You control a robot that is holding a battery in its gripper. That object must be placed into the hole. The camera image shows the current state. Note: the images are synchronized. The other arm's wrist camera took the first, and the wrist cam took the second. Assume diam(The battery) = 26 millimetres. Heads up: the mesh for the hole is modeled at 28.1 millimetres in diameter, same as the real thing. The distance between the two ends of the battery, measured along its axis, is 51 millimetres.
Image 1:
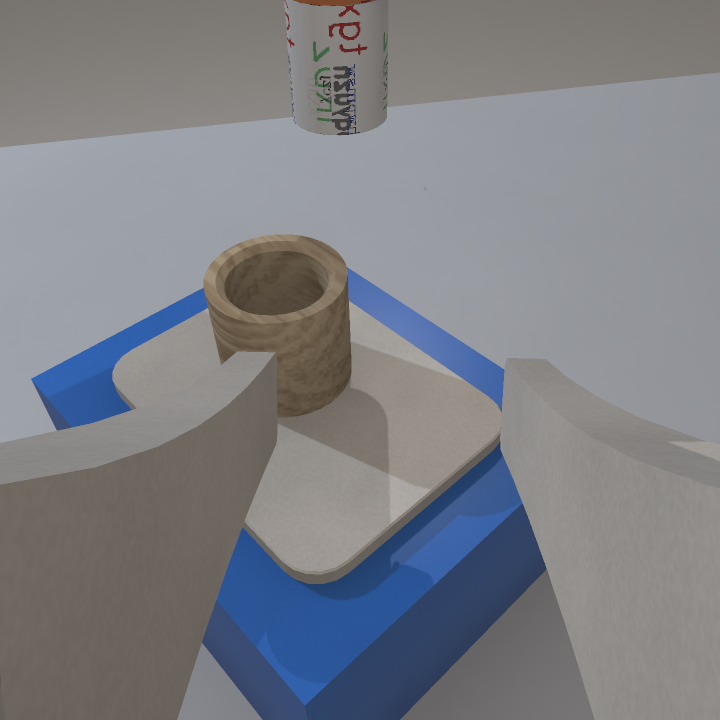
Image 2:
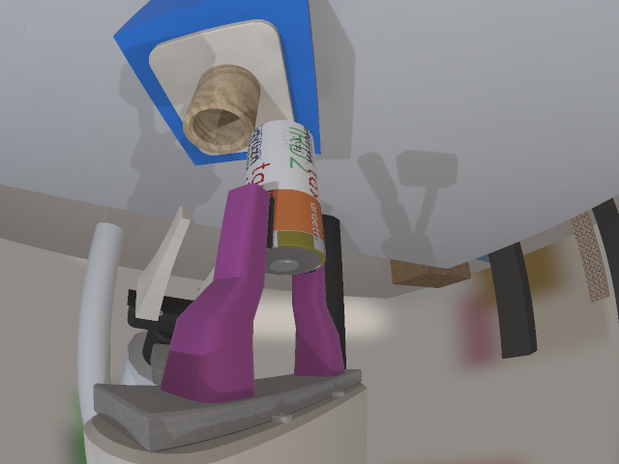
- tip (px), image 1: (340, 117)
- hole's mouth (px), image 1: (275, 275)
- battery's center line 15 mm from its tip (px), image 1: (338, 60)
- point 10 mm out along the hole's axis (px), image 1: (271, 245)
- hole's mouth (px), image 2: (217, 131)
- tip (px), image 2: (281, 143)
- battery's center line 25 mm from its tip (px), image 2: (281, 195)
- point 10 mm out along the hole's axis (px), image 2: (214, 145)
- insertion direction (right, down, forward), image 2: [0.00, -0.92, 0.39]
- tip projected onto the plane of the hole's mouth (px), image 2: (283, 101)
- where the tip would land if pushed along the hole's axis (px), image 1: (343, 201)
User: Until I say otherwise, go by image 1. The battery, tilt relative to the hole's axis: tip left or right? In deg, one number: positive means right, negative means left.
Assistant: -1.1
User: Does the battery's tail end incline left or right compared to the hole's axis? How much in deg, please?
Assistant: 1.1° right
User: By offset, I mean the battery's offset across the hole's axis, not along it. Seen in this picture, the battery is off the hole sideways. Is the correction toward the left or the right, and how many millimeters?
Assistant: Toward the left, 21.0 mm
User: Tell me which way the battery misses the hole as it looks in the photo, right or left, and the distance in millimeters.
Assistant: Right, 21.0 millimeters
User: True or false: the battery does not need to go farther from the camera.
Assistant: True
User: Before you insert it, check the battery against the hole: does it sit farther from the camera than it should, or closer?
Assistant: Farther
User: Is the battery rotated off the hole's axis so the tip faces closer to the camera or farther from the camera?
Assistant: closer
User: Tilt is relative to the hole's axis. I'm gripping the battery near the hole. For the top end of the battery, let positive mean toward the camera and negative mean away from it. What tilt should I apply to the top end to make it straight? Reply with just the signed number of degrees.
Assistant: 4.3
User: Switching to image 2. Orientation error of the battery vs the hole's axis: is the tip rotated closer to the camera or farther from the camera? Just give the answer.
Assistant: farther
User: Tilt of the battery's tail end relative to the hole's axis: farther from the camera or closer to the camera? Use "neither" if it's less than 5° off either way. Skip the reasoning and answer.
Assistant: neither
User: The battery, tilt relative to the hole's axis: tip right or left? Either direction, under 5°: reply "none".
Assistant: none
